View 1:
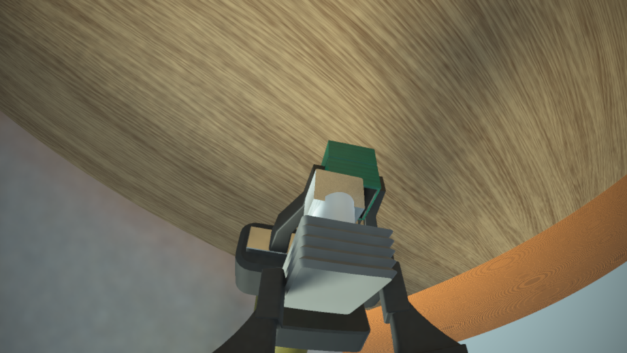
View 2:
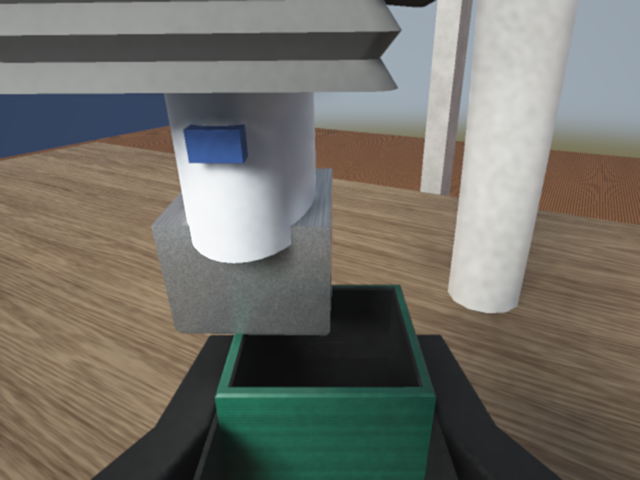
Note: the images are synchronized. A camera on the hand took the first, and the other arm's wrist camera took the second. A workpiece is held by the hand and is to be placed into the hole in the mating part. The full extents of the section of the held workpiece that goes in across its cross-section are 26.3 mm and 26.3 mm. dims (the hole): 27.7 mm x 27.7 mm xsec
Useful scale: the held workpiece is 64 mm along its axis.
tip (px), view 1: (332, 187)
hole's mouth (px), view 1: (347, 201)
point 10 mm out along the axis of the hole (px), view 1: (348, 214)
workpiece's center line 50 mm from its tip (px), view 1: (330, 268)
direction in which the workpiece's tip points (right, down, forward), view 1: [0.07, -0.74, 0.67]
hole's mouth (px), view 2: (325, 328)
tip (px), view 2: (264, 292)
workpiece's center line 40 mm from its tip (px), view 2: (244, 75)
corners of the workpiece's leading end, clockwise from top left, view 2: (218, 259), (329, 260), (326, 335), (181, 333)
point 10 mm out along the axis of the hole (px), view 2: (325, 279)
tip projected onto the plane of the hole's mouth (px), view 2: (265, 296)
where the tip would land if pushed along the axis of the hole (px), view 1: (332, 186)
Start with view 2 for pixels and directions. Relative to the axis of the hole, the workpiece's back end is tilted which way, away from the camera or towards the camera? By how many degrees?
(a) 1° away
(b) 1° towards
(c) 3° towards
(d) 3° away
c
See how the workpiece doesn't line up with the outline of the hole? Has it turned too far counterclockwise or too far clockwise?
clockwise
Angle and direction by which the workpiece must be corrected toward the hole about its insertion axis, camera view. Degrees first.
2° counterclockwise
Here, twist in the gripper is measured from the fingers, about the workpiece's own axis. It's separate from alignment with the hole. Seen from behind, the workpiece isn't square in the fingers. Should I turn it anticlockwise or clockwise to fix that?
anticlockwise
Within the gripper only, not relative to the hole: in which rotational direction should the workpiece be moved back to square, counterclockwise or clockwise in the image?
Counterclockwise
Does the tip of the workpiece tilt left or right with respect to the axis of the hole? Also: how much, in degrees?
right, 1°
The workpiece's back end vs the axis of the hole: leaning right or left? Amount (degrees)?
left, 1°
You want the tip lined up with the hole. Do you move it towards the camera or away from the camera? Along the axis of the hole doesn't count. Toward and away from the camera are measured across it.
towards
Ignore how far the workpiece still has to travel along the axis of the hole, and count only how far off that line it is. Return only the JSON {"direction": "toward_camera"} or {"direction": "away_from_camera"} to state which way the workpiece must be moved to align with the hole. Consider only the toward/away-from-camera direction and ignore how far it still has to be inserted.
{"direction": "toward_camera"}
